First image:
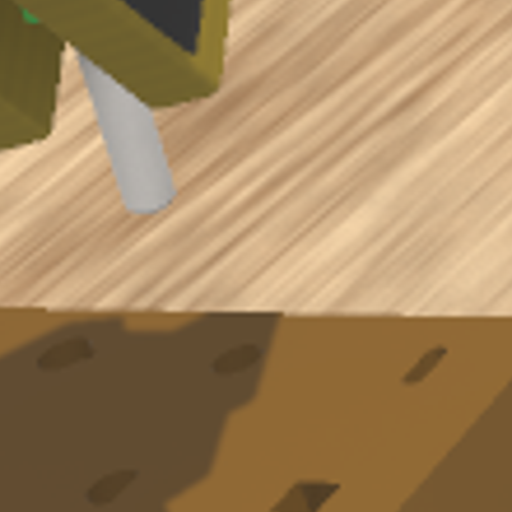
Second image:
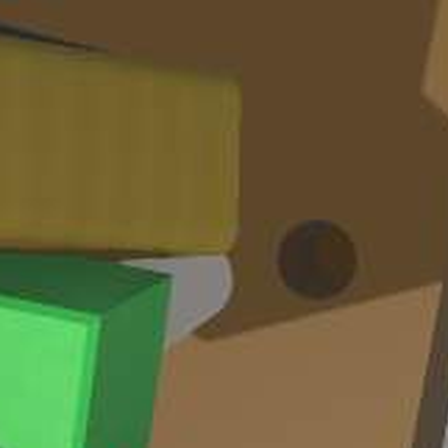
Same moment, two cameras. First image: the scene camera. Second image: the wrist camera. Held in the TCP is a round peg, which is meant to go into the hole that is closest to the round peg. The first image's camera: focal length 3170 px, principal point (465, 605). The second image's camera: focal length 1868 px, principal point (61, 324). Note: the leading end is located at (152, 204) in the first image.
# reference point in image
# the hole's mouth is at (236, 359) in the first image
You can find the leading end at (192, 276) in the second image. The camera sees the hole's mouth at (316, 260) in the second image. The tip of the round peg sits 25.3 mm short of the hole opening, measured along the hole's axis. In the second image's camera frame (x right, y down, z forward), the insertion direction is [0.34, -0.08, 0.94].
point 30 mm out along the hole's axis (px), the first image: (150, 155)
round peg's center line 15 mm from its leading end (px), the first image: (118, 95)
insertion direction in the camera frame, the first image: [0.31, 0.79, 0.53]
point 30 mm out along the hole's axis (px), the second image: (226, 279)
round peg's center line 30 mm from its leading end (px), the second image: (52, 360)
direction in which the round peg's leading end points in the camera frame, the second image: [0.34, -0.19, 0.92]
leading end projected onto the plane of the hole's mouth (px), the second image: (272, 260)
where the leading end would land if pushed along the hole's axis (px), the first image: (225, 376)
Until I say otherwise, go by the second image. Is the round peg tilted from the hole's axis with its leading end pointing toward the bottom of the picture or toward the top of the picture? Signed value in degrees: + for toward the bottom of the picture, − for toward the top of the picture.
-6
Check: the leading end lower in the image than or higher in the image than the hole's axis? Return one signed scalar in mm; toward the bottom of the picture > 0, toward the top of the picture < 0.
0.1
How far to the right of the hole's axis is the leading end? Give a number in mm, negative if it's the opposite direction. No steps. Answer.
-3.8
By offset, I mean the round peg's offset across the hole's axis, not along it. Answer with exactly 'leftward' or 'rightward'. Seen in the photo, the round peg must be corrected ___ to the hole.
rightward
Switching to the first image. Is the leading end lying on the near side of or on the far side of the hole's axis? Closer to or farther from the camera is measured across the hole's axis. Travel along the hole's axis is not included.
near side
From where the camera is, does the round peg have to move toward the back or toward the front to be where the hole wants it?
back
